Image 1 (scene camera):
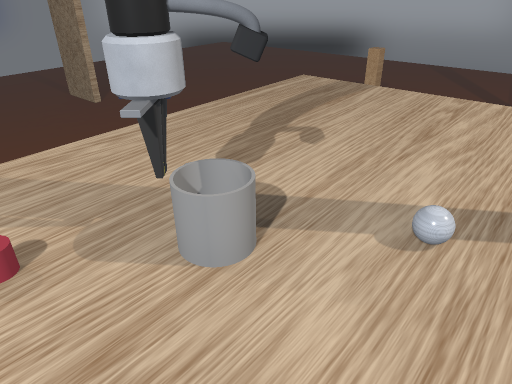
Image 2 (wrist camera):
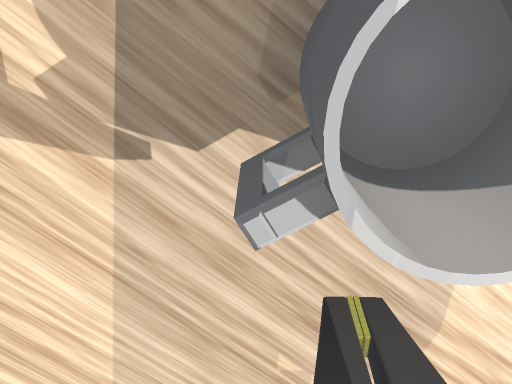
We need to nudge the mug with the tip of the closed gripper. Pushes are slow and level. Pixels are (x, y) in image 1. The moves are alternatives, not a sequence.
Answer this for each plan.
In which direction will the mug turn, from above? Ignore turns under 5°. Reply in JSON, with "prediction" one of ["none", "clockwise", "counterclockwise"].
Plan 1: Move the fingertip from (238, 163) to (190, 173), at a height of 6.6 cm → {"prediction": "counterclockwise"}
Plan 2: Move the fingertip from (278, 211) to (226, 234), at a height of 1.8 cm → {"prediction": "clockwise"}
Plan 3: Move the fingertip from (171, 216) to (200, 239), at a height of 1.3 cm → {"prediction": "counterclockwise"}
